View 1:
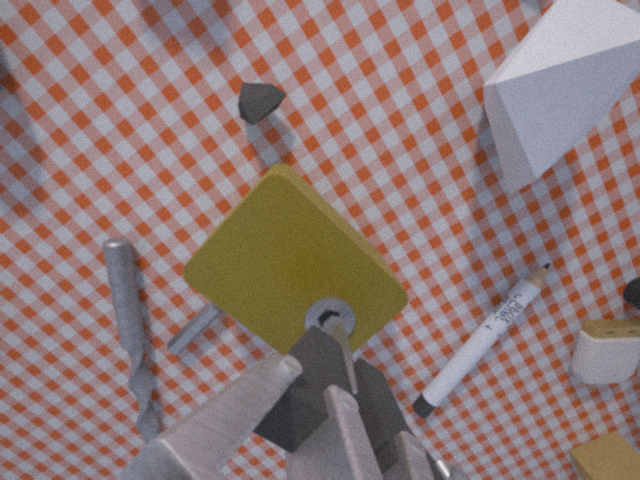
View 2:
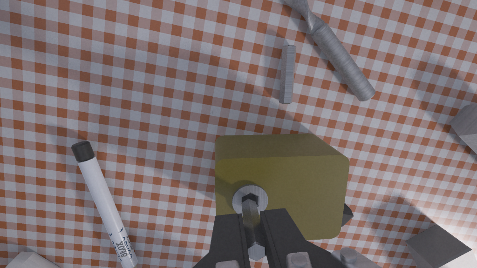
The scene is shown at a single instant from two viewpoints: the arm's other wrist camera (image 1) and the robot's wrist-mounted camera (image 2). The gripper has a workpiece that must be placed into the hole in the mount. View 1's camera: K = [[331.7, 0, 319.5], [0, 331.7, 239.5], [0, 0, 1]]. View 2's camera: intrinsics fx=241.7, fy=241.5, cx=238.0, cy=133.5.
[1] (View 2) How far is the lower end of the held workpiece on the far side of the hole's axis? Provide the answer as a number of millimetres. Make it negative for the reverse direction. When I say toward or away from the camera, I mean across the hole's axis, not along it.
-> 0.8

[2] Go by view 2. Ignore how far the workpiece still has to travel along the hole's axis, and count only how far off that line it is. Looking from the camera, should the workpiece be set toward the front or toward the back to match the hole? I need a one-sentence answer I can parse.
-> It should be set toward the front.

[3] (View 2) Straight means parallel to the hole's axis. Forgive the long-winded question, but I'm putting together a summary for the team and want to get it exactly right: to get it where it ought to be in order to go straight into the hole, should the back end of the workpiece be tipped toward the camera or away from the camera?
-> Away

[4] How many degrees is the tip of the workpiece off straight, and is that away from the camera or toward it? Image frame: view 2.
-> 4°, away from the camera

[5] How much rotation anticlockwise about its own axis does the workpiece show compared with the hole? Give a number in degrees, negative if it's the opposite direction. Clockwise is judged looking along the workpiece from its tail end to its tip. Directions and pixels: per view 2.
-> 4

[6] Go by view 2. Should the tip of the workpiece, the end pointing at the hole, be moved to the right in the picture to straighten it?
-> No

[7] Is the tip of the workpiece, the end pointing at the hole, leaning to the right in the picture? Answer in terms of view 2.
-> Yes

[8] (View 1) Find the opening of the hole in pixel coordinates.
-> (330, 321)

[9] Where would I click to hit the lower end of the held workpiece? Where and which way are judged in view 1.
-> (334, 324)

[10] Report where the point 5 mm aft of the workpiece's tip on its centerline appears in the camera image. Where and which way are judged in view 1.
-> (336, 333)

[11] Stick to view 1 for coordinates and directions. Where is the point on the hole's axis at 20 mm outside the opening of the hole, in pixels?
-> (336, 358)

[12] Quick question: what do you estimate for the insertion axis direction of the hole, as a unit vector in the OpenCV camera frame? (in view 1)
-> [-0.07, -0.32, 0.95]

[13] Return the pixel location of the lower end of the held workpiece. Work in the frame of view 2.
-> (248, 205)

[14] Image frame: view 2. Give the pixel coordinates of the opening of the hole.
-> (250, 201)

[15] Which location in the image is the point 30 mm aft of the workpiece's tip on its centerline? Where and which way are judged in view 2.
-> (255, 247)

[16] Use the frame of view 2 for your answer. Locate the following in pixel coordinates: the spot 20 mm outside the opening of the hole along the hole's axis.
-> (256, 227)

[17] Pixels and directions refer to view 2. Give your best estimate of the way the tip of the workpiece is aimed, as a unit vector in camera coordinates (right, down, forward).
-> [-0.04, -0.22, 0.98]

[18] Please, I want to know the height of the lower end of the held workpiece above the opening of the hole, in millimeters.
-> 1.8 mm

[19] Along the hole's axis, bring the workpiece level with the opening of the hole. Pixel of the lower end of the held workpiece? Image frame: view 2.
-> (248, 203)

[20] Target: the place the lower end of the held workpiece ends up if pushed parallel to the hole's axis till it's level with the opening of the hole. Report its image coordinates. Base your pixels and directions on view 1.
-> (334, 321)
